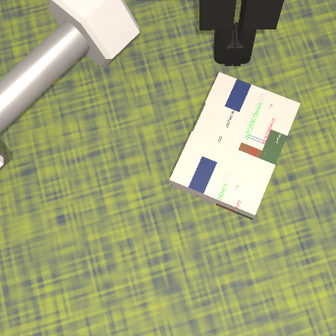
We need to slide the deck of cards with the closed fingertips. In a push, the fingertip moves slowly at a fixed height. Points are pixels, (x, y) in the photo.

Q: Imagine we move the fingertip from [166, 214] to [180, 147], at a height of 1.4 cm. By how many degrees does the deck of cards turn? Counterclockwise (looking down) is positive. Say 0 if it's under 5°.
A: -27
